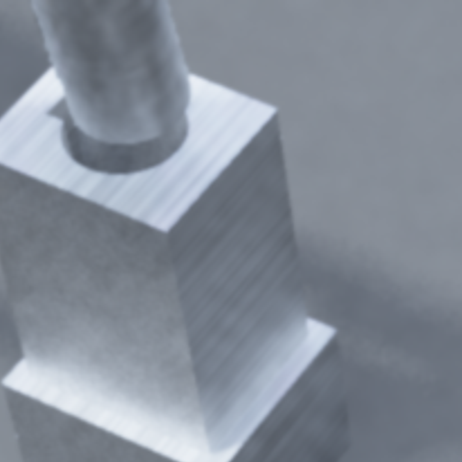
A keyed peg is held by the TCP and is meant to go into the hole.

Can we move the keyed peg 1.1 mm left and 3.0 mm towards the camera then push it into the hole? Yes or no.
No. That move goes the wrong way. Swing the keyed peg's top 5° right and 5° away from the camera, pivoting on its tip. Move the keyed peg 1.1 mm left and 3.0 mm away from the camera. Then push it straight in.
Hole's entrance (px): (125, 129)
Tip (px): (130, 96)
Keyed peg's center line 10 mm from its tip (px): (106, 22)
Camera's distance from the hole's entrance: 28.4 cm
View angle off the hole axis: 47°
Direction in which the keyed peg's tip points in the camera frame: [0.03, 0.53, 0.85]
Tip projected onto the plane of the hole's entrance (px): (141, 149)
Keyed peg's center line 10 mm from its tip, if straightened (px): (114, 14)
